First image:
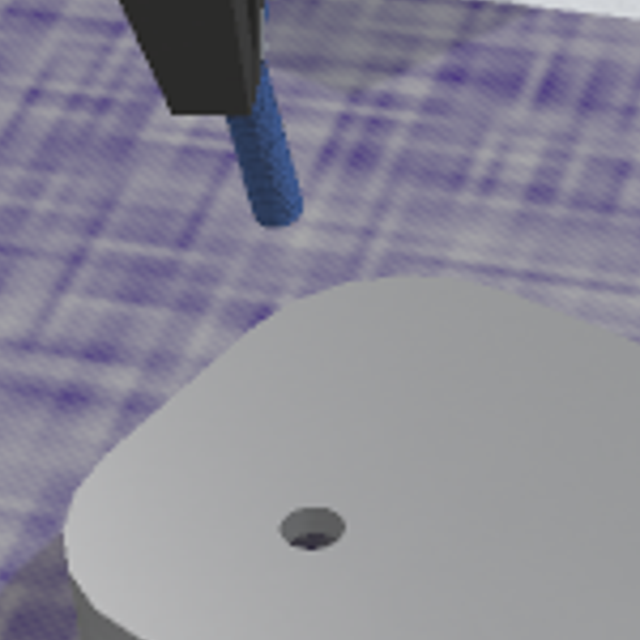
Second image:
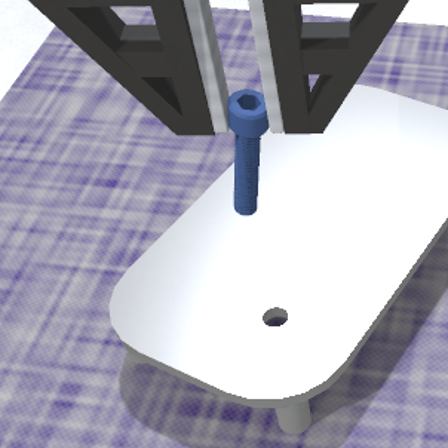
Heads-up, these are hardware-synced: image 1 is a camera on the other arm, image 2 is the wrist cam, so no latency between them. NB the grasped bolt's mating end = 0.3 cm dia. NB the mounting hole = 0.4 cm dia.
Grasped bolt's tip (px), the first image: [278, 210]
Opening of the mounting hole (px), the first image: [312, 528]
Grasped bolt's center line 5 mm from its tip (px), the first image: [261, 146]
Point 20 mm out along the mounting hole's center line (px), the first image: [296, 259]
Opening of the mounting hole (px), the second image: [275, 317]
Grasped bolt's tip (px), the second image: [245, 207]
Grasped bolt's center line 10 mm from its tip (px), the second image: [247, 151]
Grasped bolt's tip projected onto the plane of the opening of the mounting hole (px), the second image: [270, 322]
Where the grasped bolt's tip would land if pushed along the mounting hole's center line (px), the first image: [298, 520]
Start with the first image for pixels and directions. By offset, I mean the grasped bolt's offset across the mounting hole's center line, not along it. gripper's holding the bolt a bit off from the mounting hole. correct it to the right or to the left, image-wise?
to the right
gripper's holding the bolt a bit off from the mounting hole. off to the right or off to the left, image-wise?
to the left
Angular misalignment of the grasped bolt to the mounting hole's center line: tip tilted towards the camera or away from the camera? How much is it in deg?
10° away
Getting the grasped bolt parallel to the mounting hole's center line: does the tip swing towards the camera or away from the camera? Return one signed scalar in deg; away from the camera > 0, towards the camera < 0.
-10
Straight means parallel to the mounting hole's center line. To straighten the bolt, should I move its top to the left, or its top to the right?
Top to the right
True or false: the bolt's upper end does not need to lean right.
false
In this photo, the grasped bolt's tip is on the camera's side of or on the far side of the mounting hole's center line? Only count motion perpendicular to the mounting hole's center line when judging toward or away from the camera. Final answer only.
Far side
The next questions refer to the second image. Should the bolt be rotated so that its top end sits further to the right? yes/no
no
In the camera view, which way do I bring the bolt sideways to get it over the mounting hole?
To the right
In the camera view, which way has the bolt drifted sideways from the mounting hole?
To the left
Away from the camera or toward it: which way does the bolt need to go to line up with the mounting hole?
away
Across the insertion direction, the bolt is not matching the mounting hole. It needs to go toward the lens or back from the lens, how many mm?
Back from the lens, 1 mm.
